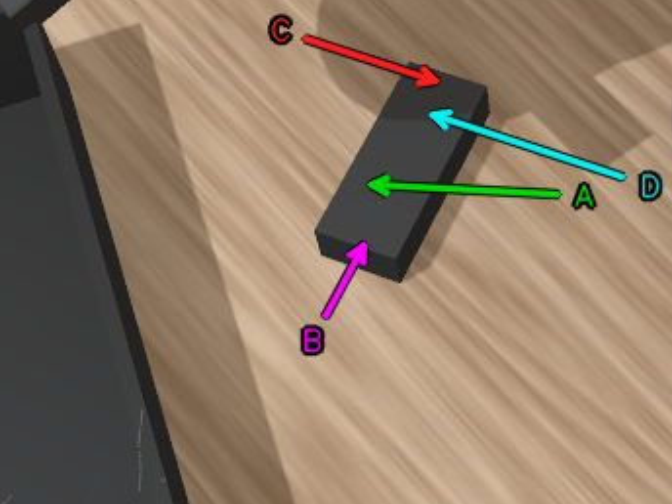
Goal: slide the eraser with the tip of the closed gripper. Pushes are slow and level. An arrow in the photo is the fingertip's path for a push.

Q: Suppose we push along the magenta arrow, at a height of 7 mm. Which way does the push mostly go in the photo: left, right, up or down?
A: up

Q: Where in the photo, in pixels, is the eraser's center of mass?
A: (404, 169)

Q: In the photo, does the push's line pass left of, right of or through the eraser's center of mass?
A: Through it

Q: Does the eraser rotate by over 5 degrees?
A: No
